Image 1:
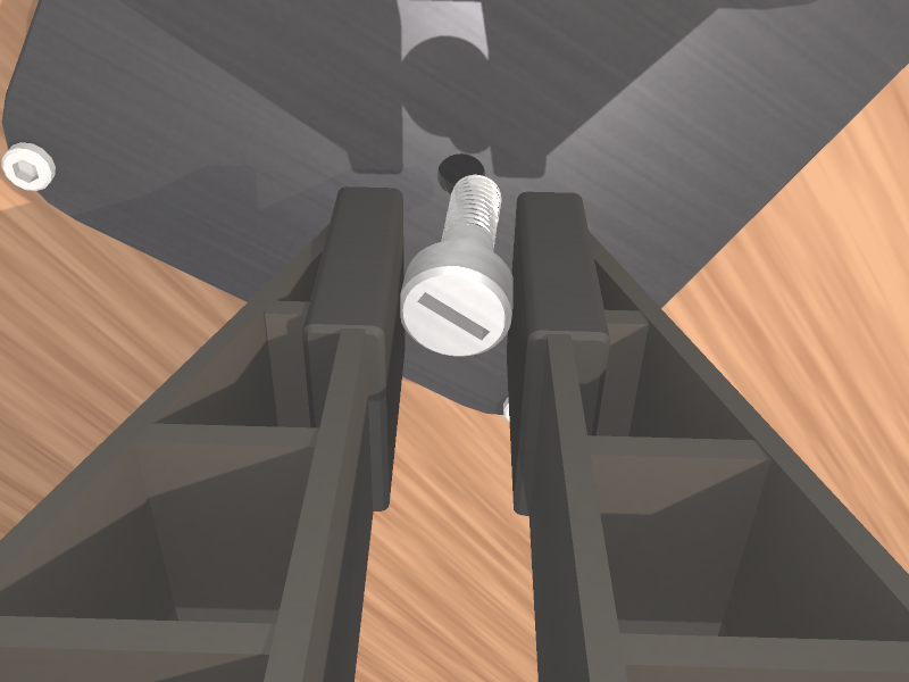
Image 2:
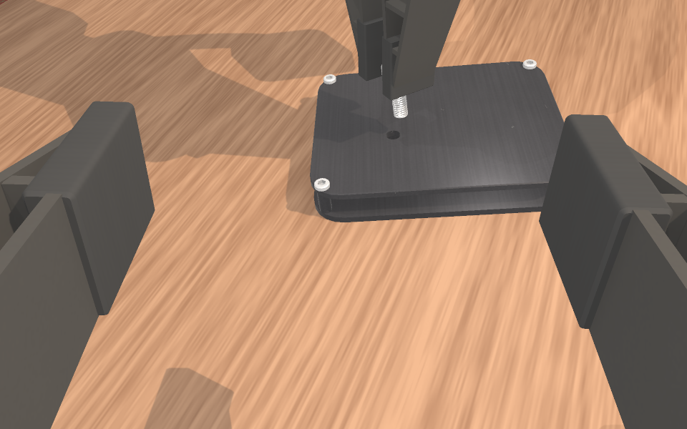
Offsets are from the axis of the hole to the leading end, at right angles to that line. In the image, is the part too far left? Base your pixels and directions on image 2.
No

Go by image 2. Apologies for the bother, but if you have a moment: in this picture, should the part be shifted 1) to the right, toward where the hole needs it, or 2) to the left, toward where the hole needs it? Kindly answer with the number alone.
2

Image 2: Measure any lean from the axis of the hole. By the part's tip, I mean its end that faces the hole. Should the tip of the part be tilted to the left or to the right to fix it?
The tip should be tilted to the left.

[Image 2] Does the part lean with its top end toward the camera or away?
away
